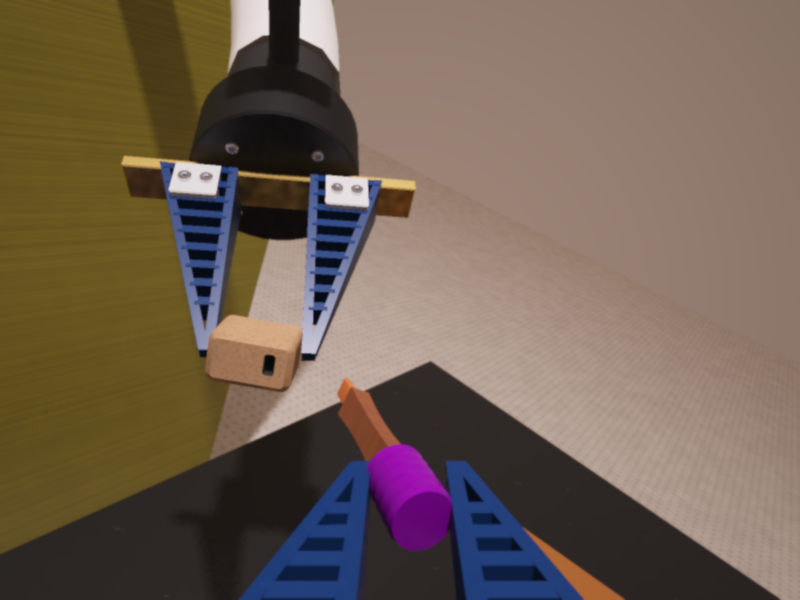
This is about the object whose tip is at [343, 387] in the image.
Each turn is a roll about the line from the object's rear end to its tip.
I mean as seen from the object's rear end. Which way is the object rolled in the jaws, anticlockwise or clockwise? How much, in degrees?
28° clockwise
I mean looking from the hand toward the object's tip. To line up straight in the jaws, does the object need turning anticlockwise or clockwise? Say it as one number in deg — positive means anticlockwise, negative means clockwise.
28
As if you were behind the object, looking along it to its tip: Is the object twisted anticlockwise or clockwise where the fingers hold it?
Clockwise
